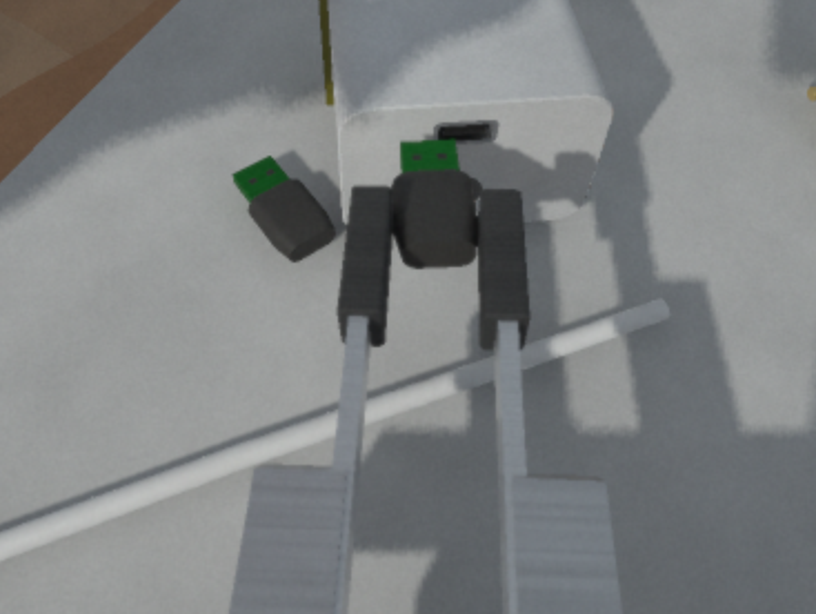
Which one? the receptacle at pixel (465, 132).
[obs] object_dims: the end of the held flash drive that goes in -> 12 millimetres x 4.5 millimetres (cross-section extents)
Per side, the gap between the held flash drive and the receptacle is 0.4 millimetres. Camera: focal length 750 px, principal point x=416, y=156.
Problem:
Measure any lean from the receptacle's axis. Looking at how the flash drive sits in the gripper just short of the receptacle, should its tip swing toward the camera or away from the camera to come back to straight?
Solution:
Its tip should swing 10° toward the camera.
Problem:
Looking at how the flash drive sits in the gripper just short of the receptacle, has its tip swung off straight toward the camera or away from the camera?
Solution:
Its tip has swung 10° away from the camera.
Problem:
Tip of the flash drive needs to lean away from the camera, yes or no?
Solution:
No
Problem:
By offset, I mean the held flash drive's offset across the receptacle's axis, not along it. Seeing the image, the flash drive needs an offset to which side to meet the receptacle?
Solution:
The right
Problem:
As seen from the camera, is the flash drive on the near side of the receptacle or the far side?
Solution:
near
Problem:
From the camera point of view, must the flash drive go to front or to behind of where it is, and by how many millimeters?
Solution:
To behind, 6.3 mm
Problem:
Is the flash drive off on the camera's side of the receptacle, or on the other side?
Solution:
the camera's side
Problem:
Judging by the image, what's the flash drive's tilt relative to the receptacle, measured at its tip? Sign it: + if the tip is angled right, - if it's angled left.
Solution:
2°
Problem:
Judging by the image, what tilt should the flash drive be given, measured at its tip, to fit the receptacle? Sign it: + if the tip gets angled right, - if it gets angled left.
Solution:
-2°
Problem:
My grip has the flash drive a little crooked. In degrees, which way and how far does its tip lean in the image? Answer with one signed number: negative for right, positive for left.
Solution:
-2°
